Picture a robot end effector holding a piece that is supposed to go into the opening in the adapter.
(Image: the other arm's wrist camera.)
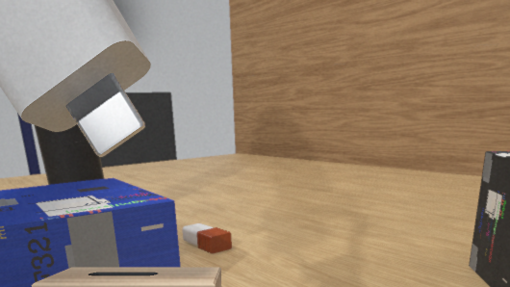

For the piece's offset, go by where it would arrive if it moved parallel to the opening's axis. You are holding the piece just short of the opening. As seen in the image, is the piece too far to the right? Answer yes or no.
Yes
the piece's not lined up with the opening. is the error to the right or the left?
to the right
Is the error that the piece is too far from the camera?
Yes
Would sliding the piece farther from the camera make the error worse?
Yes
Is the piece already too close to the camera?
No
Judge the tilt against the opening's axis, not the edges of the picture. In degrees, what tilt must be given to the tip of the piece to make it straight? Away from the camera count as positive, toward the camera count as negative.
+16°
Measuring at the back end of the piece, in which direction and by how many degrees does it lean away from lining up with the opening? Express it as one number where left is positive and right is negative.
+29°
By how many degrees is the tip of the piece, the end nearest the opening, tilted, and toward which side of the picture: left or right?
29° to the right
